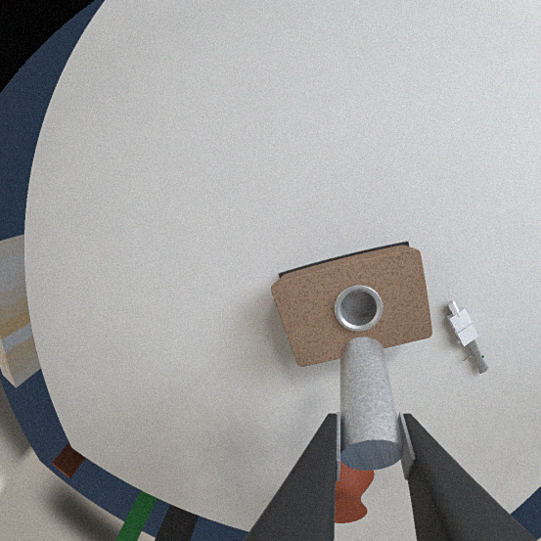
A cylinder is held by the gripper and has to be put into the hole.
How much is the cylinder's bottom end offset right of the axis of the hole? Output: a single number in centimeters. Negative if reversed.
-0.2
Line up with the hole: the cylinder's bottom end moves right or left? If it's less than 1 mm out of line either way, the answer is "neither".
Right
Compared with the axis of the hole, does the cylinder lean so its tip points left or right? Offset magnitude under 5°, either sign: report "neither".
neither
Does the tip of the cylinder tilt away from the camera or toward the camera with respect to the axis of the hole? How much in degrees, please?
Toward, 11°
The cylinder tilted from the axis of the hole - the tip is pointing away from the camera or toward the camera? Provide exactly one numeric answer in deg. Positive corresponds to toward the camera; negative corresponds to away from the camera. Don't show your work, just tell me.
11
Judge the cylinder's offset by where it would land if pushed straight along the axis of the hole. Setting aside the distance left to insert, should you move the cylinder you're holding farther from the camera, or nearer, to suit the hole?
Nearer
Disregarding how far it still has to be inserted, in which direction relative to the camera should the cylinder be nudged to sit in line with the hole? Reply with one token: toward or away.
toward
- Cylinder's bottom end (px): [362, 355]
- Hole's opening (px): [358, 309]
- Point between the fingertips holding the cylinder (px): [368, 423]
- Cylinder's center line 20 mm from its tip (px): [366, 392]
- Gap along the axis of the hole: 3.0 cm
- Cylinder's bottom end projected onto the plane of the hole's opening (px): [358, 327]
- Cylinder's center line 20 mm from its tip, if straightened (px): [366, 383]
